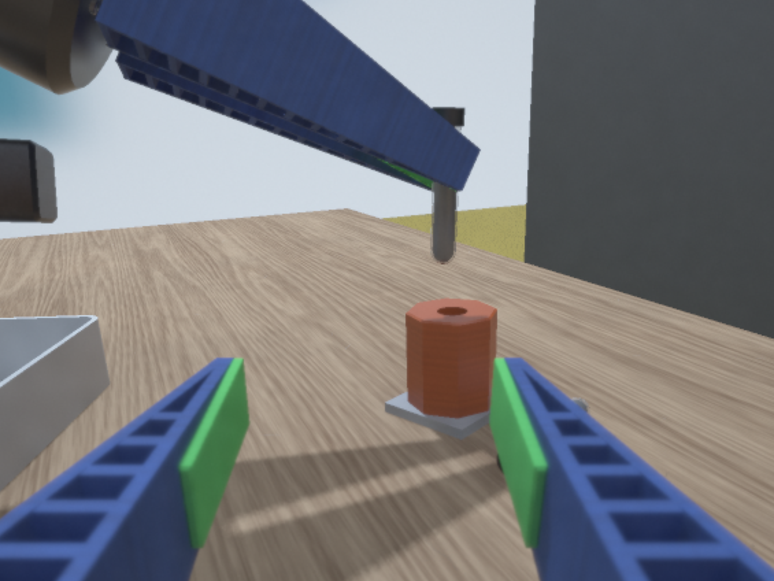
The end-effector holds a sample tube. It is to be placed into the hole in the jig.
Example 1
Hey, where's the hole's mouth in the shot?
(452, 311)
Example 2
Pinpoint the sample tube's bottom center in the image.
(442, 263)
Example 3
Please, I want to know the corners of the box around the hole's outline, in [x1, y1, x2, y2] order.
[436, 306, 467, 315]
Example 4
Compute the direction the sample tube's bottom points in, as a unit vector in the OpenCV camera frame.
[0.00, 0.93, 0.36]
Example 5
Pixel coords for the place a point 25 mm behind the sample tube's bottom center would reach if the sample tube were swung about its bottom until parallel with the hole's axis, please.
(442, 198)
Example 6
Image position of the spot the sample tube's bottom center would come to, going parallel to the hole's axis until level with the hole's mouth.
(442, 312)
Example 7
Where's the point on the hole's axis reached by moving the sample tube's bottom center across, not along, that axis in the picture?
(452, 262)
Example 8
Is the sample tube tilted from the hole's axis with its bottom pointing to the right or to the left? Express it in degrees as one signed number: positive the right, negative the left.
-2
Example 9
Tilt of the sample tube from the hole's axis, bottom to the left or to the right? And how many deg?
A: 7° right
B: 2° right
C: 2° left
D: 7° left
C
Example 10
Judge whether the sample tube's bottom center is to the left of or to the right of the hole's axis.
Left
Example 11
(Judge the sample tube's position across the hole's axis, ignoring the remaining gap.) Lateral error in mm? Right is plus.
-4 mm
